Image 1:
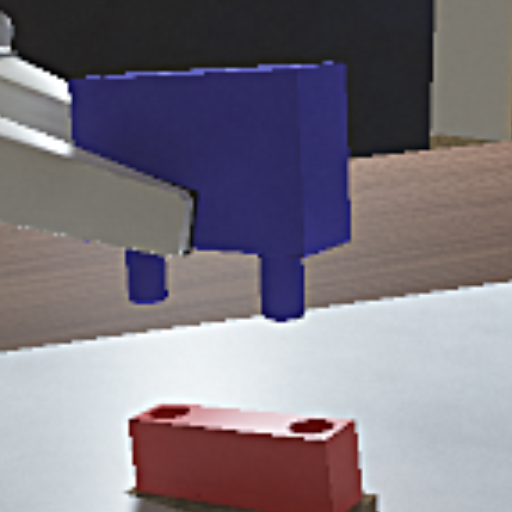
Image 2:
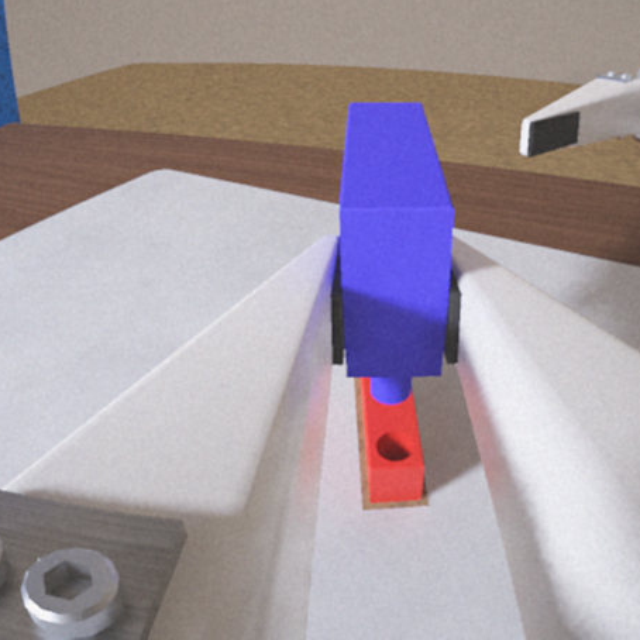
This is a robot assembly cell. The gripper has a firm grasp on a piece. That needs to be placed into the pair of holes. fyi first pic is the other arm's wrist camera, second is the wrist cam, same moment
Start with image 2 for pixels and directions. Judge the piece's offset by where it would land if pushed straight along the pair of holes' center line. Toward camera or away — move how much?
4 mm away from the camera.
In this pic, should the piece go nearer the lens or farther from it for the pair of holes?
Farther
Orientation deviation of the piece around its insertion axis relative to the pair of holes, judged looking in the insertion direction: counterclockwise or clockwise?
clockwise
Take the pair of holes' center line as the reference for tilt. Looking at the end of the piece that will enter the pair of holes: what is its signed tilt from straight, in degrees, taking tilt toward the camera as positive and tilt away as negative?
4°
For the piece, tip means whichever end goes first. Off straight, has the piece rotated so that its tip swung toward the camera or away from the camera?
Toward the camera
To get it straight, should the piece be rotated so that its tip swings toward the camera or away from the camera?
Away from the camera
